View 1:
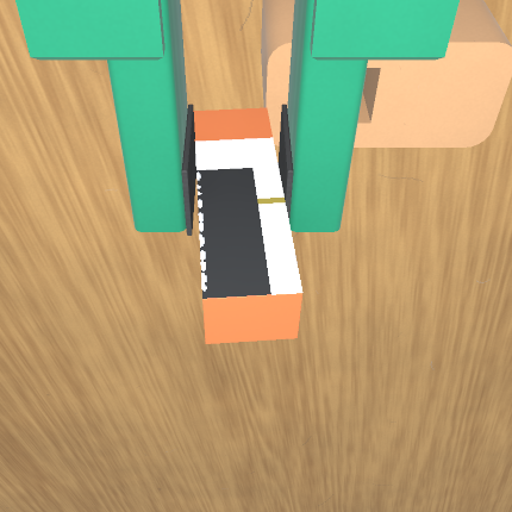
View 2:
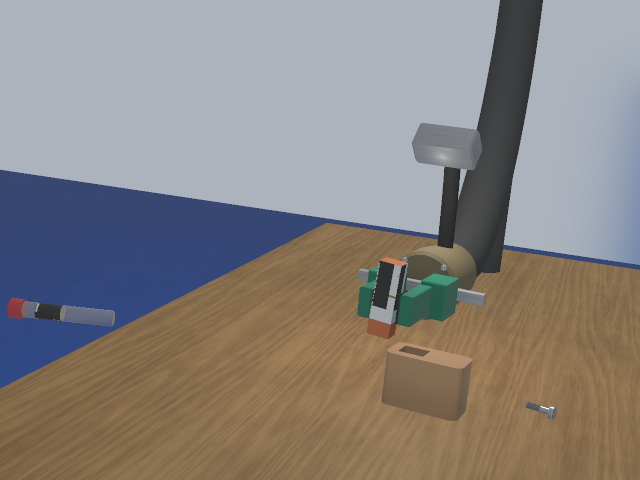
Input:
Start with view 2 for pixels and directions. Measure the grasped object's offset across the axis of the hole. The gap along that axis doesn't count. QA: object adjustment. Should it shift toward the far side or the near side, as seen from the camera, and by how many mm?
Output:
Near side, 4 mm
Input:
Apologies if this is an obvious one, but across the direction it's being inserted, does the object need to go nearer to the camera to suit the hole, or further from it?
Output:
nearer
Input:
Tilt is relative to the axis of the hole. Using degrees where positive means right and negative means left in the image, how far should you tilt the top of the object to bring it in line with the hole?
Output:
-4°
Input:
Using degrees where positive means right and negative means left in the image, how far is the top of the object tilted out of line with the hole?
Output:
4°
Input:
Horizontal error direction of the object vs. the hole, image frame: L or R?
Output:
L
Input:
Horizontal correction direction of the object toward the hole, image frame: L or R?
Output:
R
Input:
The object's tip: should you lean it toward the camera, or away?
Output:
toward
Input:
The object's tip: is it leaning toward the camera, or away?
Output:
away
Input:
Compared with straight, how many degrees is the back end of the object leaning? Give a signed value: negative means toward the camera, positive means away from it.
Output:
-2°
